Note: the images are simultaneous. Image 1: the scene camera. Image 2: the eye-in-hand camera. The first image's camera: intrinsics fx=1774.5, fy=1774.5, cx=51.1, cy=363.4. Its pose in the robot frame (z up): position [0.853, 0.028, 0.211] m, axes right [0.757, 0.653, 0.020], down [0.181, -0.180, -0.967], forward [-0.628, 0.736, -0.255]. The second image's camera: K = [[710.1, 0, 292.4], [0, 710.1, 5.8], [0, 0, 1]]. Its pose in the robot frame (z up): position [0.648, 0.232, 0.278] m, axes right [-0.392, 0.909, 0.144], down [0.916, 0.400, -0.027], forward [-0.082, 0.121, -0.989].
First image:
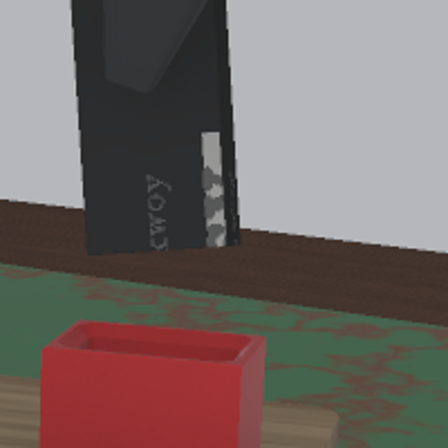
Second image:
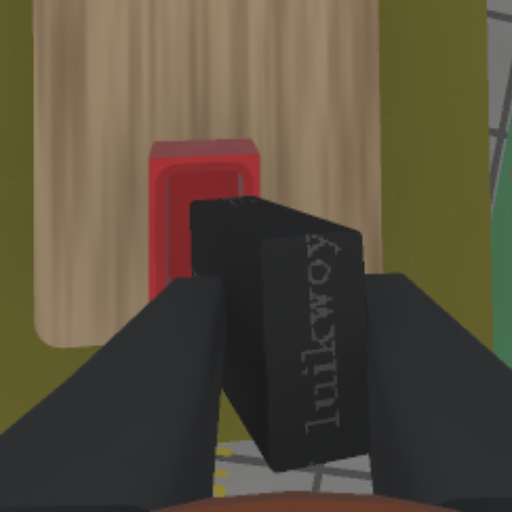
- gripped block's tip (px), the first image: (164, 250)
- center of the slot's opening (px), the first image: (155, 341)
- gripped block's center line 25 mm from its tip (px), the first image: (154, 95)
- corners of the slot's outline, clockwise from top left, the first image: (66, 344), (90, 324), (243, 338), (225, 359)
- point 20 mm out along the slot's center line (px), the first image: (160, 219)
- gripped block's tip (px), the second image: (226, 268)
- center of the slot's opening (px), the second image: (205, 242)
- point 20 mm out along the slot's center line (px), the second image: (208, 280)
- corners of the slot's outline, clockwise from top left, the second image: (165, 175), (243, 171), (244, 309), (166, 314)
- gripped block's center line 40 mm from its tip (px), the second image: (298, 329)
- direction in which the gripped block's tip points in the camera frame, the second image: [-0.30, 0.17, 0.94]
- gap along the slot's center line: 14.4 mm
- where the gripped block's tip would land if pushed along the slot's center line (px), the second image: (222, 242)
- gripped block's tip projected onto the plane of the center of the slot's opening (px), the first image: (161, 337)
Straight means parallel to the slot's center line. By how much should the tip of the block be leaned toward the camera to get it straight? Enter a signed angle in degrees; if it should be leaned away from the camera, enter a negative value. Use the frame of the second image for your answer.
7°
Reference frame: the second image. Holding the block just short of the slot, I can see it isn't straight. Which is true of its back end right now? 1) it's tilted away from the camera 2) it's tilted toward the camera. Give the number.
2
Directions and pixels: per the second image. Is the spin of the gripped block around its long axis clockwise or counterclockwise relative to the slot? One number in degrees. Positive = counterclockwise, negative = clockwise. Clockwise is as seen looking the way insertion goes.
1
